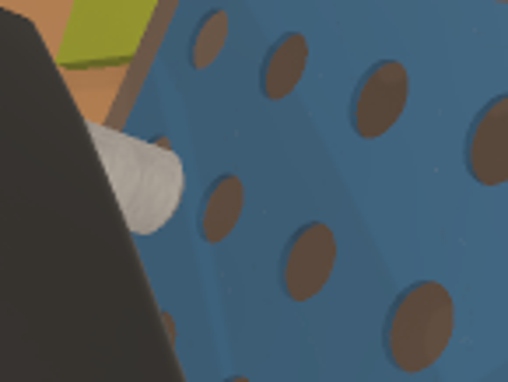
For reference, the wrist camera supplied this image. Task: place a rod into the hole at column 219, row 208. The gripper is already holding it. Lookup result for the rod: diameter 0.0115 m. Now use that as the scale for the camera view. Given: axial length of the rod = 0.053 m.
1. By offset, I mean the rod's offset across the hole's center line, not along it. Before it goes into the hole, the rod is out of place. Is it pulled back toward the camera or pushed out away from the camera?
Pulled back
